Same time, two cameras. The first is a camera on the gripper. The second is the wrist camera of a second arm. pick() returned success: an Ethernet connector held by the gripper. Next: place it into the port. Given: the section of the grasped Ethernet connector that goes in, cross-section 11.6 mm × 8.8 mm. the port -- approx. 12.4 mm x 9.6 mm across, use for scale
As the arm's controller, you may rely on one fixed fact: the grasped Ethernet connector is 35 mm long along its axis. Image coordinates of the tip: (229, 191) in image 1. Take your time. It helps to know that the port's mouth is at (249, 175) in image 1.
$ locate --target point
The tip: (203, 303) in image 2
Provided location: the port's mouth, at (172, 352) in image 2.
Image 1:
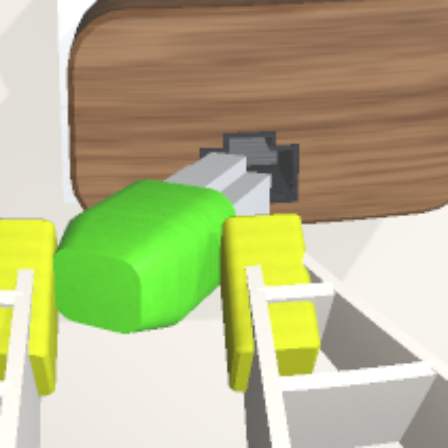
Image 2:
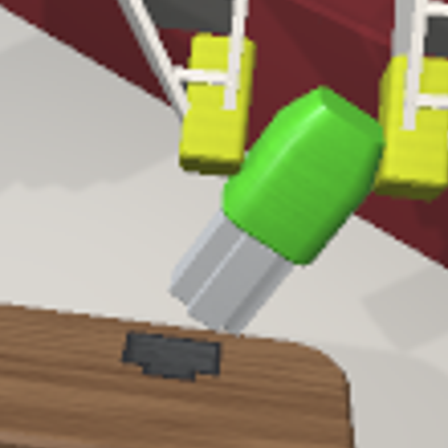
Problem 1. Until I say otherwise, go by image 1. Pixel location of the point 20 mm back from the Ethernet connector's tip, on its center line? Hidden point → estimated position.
(161, 243)

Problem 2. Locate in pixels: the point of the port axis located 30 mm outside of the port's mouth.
(281, 261)

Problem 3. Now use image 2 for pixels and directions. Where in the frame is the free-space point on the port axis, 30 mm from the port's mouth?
(191, 162)

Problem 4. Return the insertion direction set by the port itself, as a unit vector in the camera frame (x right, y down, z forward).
[-0.07, 0.94, 0.32]

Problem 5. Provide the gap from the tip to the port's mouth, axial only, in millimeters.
9

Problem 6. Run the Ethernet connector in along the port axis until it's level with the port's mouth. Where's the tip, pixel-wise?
(197, 360)

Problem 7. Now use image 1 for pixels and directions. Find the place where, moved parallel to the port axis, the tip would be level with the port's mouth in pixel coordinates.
(223, 169)

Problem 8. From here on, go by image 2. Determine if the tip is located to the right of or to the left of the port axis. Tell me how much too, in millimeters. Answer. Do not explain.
4 mm right

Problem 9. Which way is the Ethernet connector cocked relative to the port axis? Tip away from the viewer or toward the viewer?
away

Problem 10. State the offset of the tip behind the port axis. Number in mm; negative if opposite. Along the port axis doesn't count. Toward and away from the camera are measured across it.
-1

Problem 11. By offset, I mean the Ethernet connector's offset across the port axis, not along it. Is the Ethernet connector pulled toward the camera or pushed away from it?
pulled

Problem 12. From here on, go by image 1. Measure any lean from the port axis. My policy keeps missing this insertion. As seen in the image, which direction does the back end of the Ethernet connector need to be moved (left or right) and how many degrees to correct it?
Right, 27 degrees

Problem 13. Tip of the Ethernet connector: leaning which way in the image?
Right

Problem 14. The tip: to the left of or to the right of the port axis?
left

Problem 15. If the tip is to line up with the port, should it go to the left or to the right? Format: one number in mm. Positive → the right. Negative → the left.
3
